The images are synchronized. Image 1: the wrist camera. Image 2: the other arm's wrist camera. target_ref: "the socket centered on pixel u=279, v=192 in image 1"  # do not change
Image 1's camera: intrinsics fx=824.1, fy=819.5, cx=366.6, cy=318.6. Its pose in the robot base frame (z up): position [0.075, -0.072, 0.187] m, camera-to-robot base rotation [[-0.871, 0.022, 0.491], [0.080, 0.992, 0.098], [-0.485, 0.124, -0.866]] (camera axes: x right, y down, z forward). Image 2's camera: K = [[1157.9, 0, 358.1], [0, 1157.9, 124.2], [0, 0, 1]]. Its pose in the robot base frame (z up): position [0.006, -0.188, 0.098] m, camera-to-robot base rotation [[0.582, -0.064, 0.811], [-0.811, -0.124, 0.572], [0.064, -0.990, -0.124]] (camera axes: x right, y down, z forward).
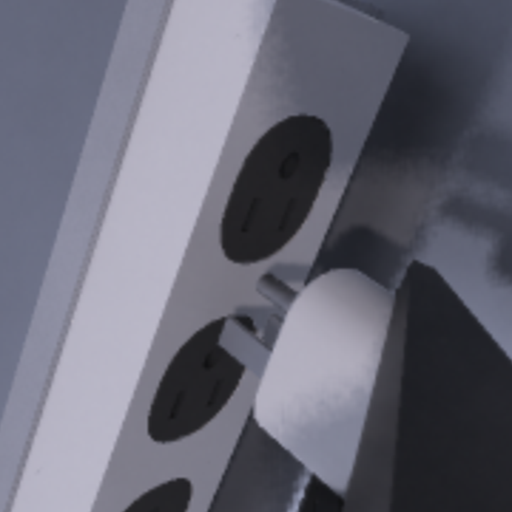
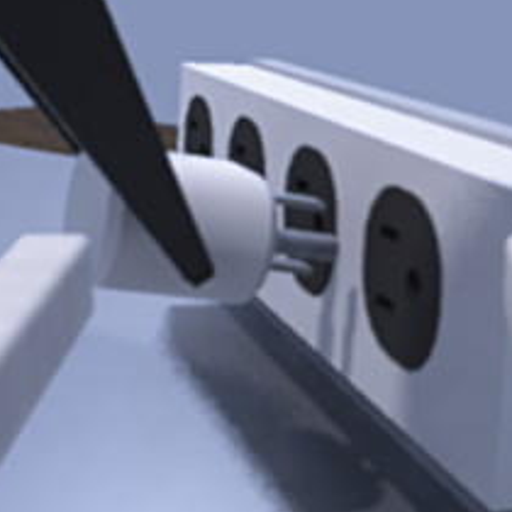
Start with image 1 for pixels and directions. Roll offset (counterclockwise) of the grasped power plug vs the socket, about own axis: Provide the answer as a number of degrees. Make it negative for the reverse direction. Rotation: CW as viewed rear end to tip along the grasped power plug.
1
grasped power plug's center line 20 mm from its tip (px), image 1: (318, 355)
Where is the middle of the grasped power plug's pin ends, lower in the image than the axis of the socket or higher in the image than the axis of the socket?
lower
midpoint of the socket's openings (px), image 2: (398, 276)
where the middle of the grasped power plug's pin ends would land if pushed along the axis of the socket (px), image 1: (237, 294)
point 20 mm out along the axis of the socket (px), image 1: (355, 238)
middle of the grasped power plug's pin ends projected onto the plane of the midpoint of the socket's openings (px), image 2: (347, 241)
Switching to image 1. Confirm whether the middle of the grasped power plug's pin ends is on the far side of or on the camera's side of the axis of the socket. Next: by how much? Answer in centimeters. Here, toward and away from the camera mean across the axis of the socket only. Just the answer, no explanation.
0.83 cm to the far side
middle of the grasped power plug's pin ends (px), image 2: (322, 242)
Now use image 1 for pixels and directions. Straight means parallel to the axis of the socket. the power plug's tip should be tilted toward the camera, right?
yes
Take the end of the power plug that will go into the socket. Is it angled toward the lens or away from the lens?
Away from the lens
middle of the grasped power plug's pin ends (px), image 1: (254, 306)
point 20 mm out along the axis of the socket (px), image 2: (289, 281)
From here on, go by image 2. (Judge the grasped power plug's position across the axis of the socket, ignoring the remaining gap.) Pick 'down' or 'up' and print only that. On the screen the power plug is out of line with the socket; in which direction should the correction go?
down
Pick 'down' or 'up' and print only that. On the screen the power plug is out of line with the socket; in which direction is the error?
up
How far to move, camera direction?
23.2 mm toward the camera.
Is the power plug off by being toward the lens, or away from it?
Away from the lens, 23.2 mm.
